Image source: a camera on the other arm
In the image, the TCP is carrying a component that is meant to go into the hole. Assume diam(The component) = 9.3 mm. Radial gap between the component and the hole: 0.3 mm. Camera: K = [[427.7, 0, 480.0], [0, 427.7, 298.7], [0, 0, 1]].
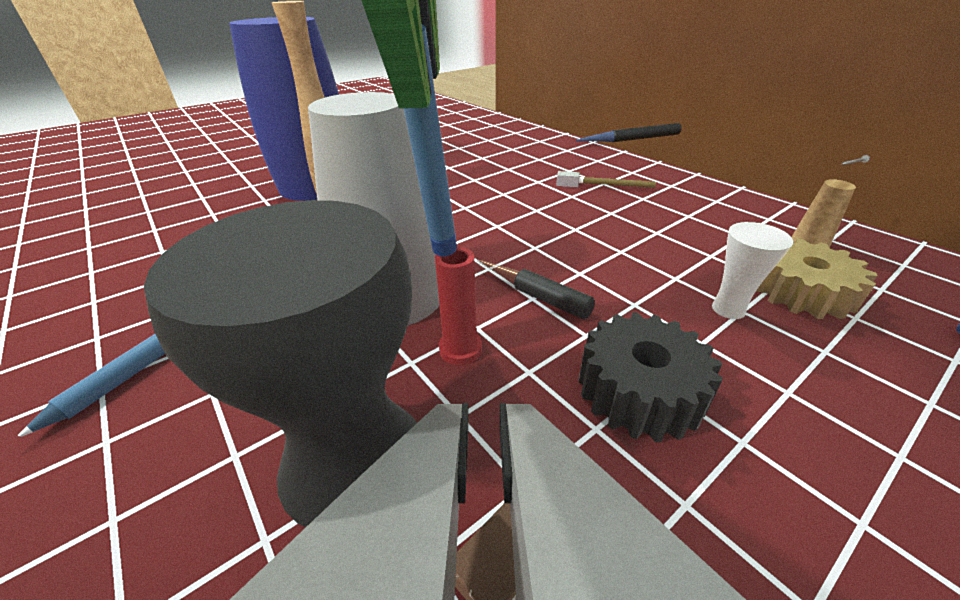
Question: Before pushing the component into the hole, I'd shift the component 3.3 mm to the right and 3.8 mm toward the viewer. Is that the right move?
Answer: No. Swing the component's top 4 degrees to the right and 12 degrees away from the viewer, pivoting on its leading end. Then make that move, and push it straight in.
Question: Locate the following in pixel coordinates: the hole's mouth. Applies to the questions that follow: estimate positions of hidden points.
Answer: [454, 256]
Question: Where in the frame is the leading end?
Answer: [445, 249]
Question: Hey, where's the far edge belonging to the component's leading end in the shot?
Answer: [444, 243]
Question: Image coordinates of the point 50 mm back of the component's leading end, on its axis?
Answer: [422, 121]
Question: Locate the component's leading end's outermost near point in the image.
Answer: [445, 256]
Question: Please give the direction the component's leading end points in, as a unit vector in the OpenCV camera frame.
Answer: [0.06, 0.65, 0.76]
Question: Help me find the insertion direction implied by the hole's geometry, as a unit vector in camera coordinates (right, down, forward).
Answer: [0.02, 0.79, 0.61]
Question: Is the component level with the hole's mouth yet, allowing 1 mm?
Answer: yes
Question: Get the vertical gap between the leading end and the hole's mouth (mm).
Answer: 0.9 mm
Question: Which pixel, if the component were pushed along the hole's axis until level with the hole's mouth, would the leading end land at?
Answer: [445, 251]
